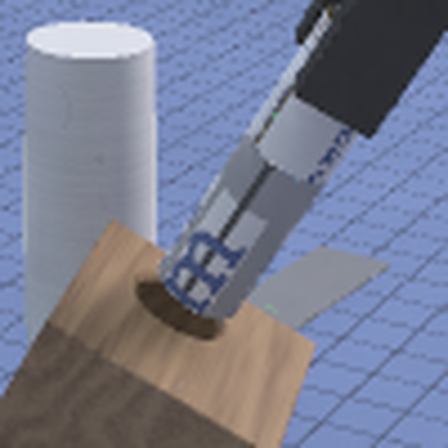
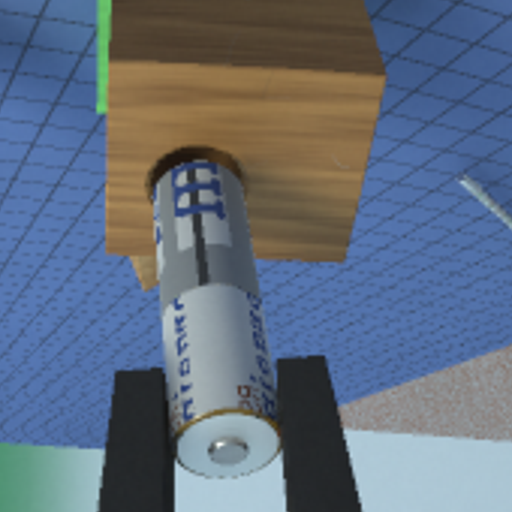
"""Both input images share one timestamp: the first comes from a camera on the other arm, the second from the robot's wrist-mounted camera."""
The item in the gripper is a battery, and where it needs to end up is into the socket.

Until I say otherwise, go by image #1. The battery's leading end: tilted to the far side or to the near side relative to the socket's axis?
far side

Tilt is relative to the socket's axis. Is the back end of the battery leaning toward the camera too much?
Yes

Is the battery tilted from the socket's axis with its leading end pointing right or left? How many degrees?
left, 2°

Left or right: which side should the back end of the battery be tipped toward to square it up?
Left

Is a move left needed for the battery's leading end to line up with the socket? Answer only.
yes

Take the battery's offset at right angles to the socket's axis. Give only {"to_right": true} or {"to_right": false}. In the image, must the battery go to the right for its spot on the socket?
{"to_right": false}
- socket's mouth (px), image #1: [180, 305]
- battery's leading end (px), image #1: [197, 290]
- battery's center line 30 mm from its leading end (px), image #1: [296, 142]
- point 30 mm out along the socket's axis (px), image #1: [275, 153]
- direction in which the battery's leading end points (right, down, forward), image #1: [-0.50, 0.67, 0.54]
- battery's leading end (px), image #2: [197, 195]
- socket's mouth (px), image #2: [197, 185]
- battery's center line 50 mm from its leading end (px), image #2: [227, 446]
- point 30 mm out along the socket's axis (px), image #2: [204, 320]
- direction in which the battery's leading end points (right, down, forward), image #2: [-0.05, -0.78, 0.63]
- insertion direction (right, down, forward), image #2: [0.00, -0.79, 0.61]
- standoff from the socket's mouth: 4 mm
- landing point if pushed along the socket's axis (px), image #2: [197, 180]
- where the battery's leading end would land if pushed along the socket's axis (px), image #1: [185, 308]

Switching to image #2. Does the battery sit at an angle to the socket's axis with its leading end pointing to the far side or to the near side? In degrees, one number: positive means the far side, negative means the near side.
1

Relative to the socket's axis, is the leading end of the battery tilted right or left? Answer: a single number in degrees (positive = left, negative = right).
3

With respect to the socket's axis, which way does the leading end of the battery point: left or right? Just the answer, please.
left
